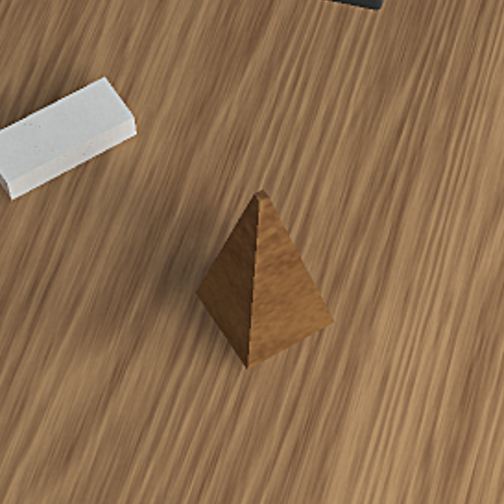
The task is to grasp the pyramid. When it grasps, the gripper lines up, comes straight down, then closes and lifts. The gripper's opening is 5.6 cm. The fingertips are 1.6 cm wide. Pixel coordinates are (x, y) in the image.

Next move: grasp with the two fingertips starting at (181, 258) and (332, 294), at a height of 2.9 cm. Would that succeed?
Yes
